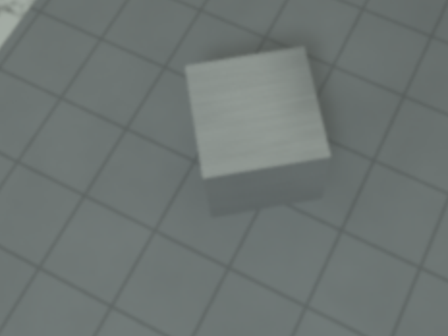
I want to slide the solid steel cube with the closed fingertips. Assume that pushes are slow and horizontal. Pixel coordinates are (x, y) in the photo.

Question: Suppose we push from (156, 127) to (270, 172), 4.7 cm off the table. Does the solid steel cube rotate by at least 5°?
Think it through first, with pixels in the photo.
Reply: In the photo, it goes mostly right.
The center of mass is at (256, 134). Projected to the push's height, it's at (255, 115).
The push's line passes below the center of mass.
Pushing right, below the center of mass, turns it counterclockwise.
Answer: Yes
